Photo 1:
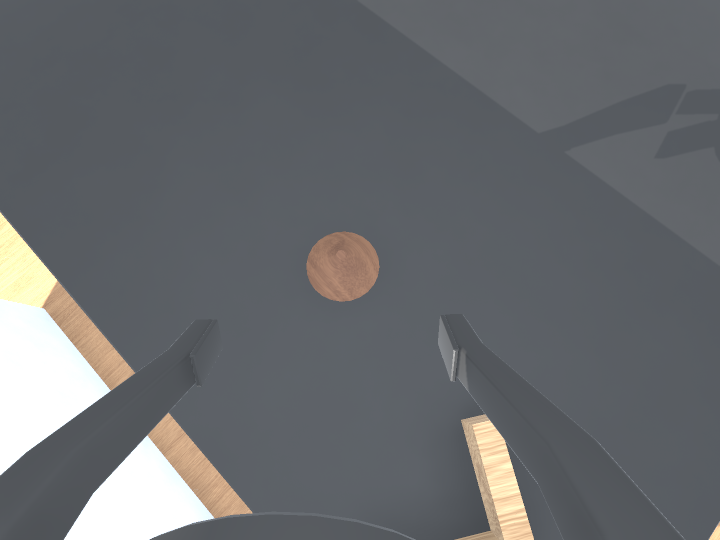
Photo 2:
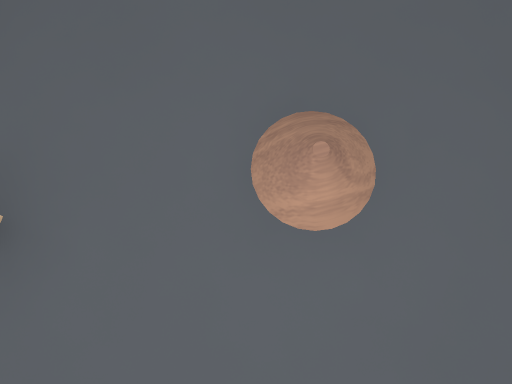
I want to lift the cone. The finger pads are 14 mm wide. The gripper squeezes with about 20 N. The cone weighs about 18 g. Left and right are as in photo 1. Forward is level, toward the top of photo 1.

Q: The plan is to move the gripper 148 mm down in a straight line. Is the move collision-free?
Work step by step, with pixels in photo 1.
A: Path of the gripper's tip: (329, 331) to (344, 353)
Height above the table: 135 mm to -13 mm
After 132 mm, a finger hits the table at (408, 358).
Answer: No
